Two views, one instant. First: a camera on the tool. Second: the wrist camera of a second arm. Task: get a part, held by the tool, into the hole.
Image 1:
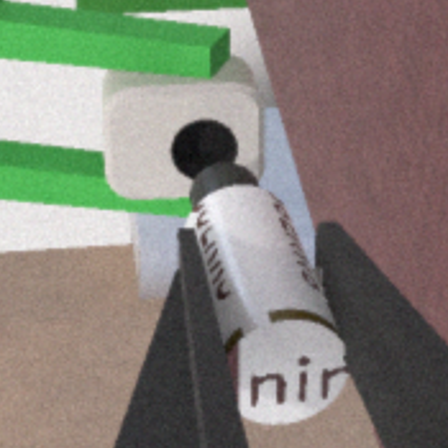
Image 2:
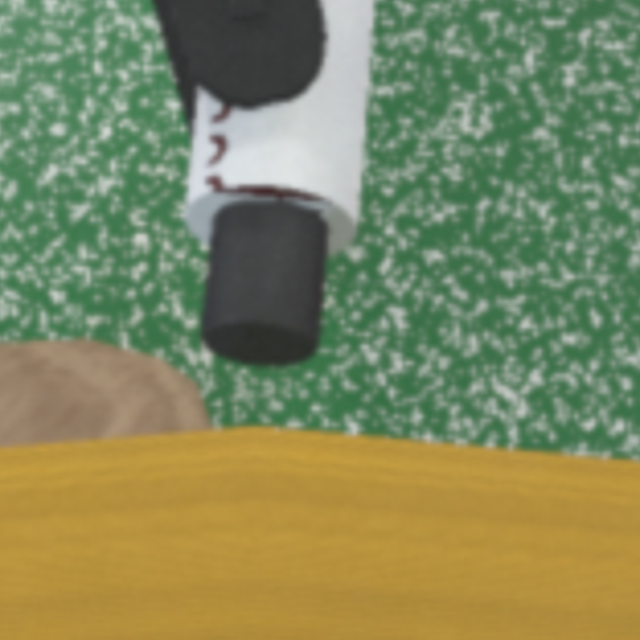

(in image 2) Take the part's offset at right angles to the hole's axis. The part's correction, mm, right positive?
1.0 mm
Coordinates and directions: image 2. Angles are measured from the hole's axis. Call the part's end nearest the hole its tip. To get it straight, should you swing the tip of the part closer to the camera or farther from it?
farther
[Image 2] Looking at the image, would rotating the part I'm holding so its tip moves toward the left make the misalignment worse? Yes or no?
Yes
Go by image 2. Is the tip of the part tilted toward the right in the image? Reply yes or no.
no
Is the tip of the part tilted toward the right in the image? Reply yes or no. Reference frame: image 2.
no
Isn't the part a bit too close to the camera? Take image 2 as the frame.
No
